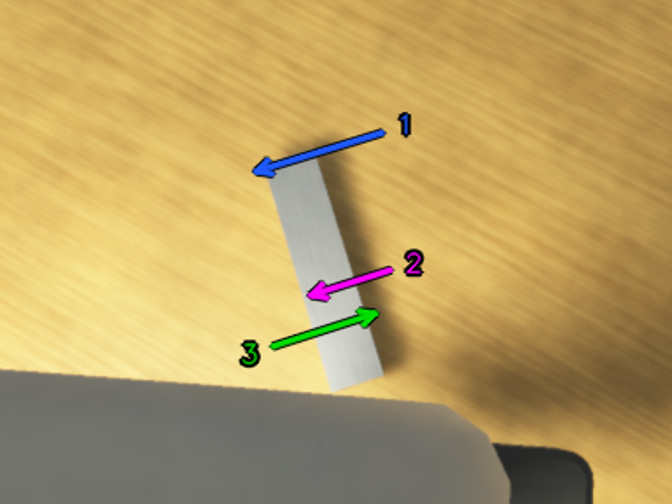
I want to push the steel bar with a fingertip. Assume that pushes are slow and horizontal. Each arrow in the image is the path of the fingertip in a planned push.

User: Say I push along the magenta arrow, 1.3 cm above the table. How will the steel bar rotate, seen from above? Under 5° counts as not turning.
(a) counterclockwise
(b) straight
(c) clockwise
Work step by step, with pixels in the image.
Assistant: The push goes from (390, 270) to (311, 295).
In the image, it goes mostly left.
The center of mass is at (324, 270).
The push's line passes below the center of mass.
Pushing left, below the center of mass, turns it clockwise.
Answer: c
